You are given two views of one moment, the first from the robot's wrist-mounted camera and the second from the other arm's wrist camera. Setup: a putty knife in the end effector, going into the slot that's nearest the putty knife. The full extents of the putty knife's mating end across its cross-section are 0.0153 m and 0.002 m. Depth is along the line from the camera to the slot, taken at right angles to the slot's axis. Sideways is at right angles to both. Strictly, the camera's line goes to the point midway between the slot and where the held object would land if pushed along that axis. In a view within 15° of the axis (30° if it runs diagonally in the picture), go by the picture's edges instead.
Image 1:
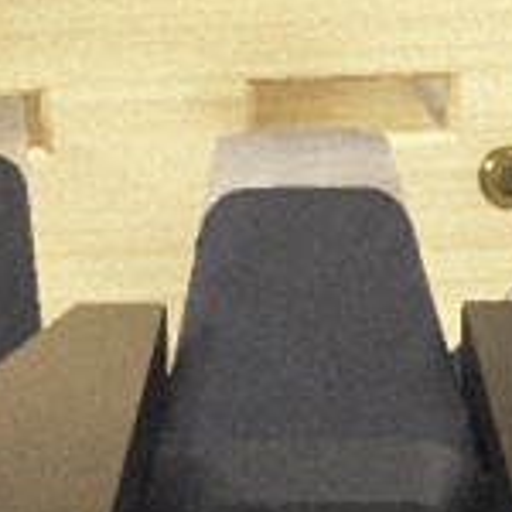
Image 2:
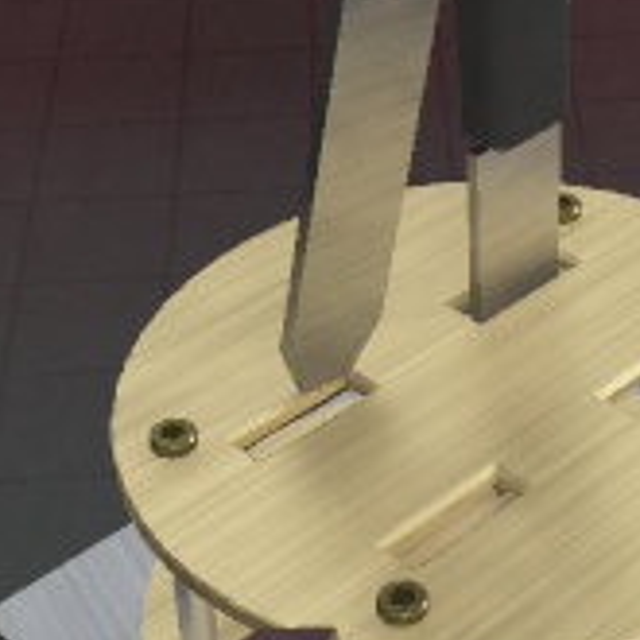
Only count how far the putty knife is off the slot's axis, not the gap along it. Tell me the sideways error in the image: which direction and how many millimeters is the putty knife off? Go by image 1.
Left, 5.3 mm

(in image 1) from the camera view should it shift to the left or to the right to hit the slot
to the right

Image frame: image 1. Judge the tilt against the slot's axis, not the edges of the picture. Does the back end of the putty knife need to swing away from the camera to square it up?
Yes

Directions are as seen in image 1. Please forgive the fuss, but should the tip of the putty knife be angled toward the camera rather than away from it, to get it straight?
Yes

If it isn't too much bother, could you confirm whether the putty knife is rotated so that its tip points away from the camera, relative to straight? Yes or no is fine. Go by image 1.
Yes

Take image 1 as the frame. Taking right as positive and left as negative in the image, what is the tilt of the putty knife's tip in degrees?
3°

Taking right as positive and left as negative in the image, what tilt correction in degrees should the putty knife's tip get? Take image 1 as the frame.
-3°
